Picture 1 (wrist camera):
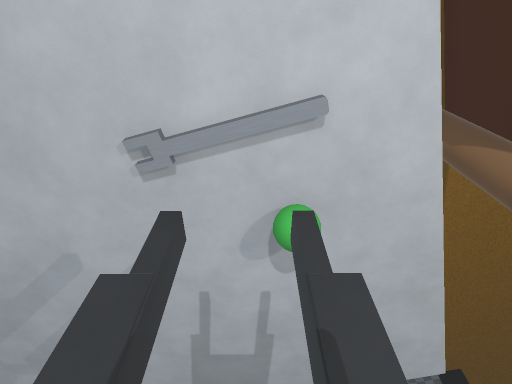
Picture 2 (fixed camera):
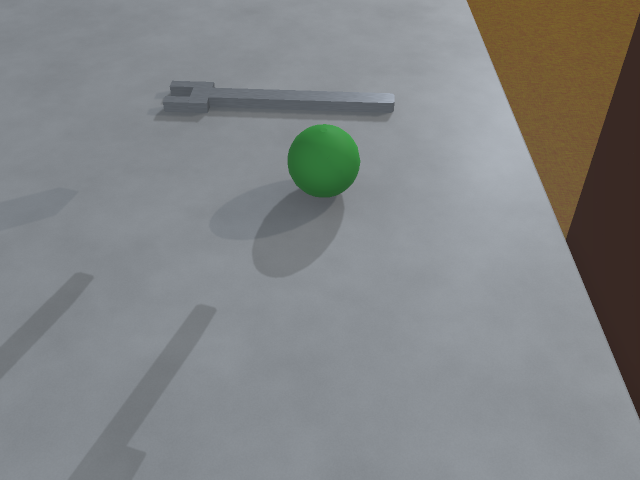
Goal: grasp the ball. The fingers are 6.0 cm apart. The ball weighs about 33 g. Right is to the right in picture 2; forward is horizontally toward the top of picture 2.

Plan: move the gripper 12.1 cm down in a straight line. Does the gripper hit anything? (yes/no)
yes
